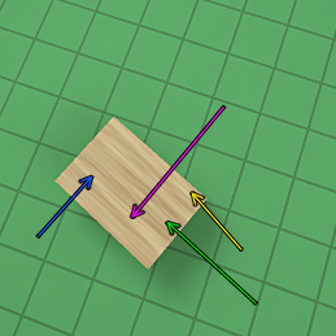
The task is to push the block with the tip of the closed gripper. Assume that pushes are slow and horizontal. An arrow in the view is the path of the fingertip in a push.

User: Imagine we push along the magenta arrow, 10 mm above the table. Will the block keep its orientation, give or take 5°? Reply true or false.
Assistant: false
